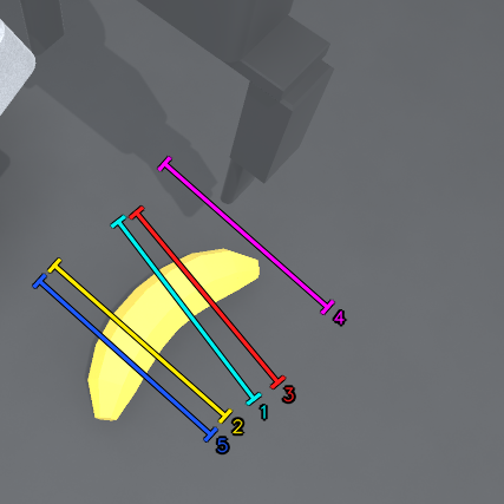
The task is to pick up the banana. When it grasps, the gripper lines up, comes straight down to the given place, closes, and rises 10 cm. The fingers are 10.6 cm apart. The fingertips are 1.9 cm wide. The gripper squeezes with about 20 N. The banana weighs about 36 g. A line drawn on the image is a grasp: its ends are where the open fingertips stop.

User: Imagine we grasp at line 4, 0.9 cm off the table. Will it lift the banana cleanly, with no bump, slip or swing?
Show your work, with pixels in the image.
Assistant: Open fingertips: [164, 163] and [327, 307]
Way in: clear.
The fingers overlap it by 0.4 cm from their tips.
They meet a corner or a slope.
That's too steep for friction to hold.
Answer: No
